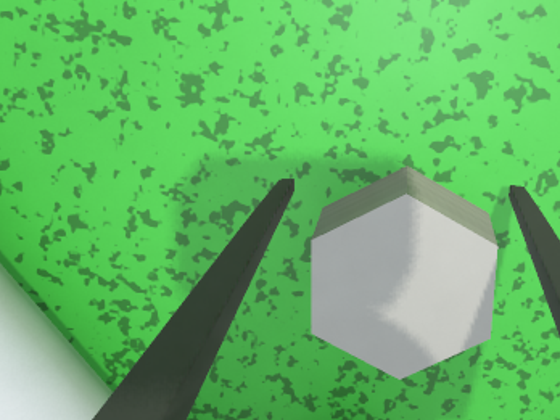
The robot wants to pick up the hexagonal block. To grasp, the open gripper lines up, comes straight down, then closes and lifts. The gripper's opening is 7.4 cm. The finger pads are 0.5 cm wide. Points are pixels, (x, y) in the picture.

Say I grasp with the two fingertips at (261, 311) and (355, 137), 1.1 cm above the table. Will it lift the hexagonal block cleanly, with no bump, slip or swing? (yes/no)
no
